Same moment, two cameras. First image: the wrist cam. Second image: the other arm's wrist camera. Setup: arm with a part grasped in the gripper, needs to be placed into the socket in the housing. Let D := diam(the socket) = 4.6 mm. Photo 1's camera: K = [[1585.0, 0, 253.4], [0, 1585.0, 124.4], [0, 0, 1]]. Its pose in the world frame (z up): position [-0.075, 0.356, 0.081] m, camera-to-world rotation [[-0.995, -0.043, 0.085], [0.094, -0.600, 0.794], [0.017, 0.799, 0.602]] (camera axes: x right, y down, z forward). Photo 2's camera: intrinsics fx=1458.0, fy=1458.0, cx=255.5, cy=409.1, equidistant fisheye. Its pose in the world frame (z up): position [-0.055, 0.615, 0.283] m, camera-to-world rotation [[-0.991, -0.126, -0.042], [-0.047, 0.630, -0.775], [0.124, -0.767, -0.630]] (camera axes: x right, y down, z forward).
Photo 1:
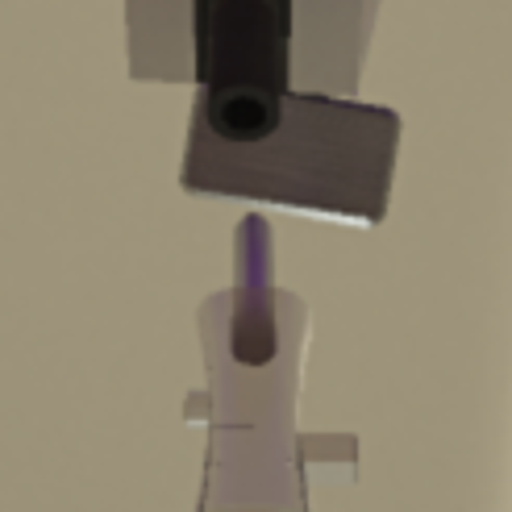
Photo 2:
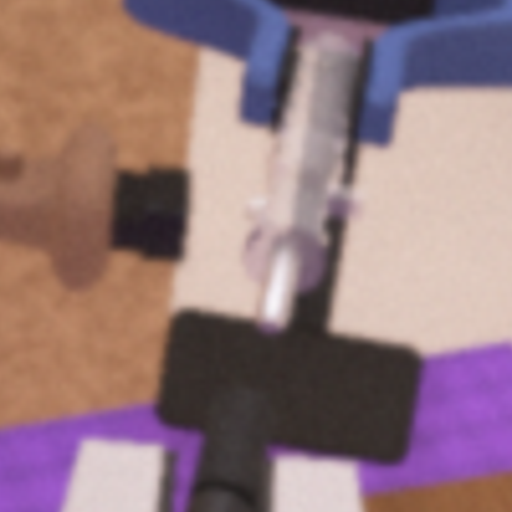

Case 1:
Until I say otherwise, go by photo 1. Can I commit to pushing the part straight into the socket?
Not yet. Shift the part 1 mm to the left and 4 mm nearer to the camera. Then slide it straight in.
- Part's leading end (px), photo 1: [253, 219]
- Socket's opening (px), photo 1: [243, 114]
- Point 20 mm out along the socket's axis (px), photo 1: [242, 255]
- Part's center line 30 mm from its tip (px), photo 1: [253, 469]
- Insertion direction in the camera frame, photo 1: [0.00, -0.65, 0.76]
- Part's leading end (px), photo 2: [268, 326]
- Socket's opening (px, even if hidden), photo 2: [242, 412]
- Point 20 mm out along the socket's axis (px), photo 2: [267, 306]
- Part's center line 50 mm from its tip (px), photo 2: [316, 115]
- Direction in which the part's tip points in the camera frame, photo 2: [-0.15, 0.66, -0.73]
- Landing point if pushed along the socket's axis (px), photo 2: [254, 388]
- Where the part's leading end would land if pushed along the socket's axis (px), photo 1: [253, 143]
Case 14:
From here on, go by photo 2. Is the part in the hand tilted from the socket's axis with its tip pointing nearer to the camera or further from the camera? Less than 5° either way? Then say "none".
none
